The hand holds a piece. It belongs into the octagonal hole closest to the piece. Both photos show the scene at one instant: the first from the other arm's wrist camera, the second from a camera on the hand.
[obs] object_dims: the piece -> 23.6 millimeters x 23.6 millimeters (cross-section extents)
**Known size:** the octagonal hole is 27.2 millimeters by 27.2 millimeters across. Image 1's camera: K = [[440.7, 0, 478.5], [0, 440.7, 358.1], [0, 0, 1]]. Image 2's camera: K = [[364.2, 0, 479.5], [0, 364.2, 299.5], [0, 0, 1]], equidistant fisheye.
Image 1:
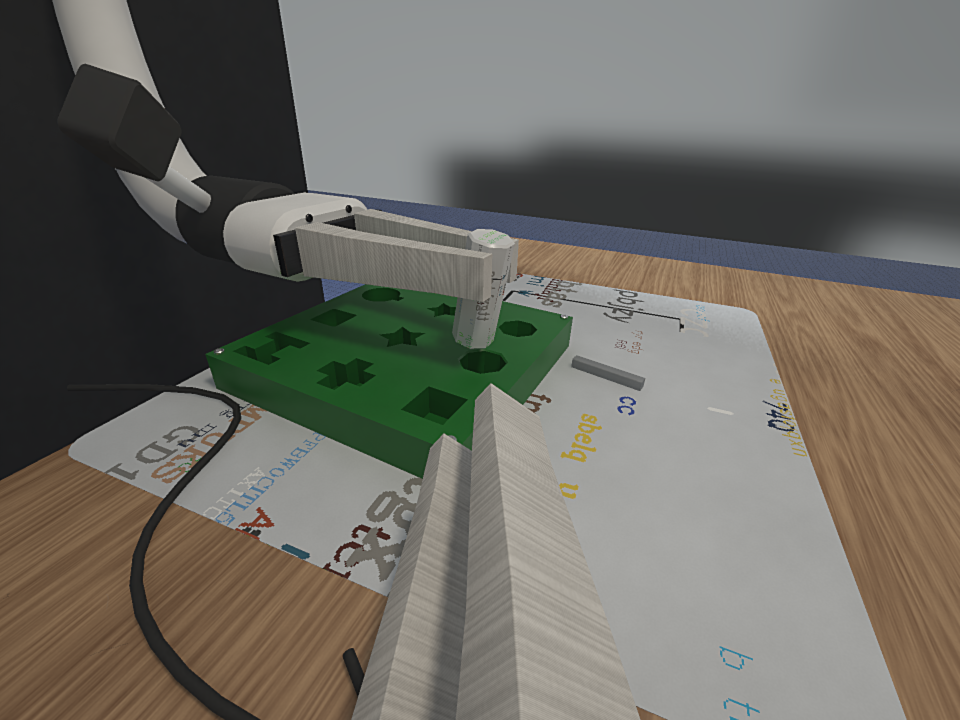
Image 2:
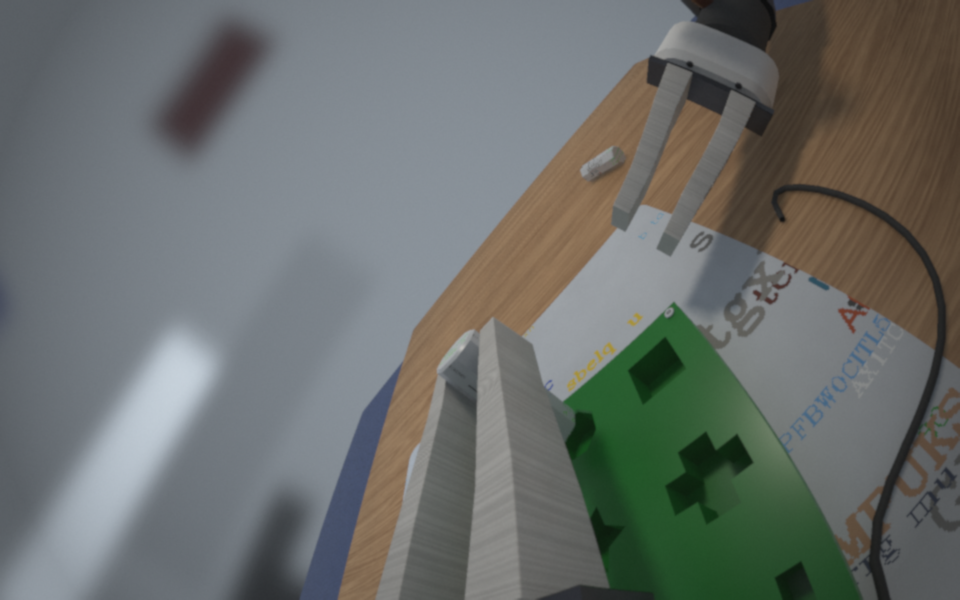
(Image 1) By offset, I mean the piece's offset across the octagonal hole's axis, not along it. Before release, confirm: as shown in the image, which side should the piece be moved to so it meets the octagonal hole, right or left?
Right

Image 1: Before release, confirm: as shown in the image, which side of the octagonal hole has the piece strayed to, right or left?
Left

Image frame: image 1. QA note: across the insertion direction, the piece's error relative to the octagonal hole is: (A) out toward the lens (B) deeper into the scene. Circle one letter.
B

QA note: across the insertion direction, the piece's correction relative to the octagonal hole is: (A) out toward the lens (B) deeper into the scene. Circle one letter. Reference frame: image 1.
A

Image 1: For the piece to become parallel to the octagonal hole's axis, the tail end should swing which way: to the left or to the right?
left

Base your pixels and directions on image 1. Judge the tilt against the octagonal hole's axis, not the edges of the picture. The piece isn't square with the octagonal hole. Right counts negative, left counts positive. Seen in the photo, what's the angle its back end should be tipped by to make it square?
8°

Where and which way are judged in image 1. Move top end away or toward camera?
away

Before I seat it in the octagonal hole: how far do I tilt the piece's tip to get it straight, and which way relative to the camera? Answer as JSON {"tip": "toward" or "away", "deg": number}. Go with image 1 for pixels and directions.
{"tip": "toward", "deg": 6}
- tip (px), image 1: [472, 338]
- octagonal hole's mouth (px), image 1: [482, 360]
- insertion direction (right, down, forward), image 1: [-0.03, 0.87, 0.49]
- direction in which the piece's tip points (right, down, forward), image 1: [-0.17, 0.80, 0.57]
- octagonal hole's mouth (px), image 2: [573, 435]
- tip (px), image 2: [558, 432]
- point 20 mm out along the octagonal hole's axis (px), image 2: [545, 419]
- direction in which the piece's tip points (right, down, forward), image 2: [0.76, 0.64, 0.11]
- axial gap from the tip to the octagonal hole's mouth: 14 mm
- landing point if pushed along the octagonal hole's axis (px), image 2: [577, 443]
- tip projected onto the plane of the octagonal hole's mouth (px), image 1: [471, 359]
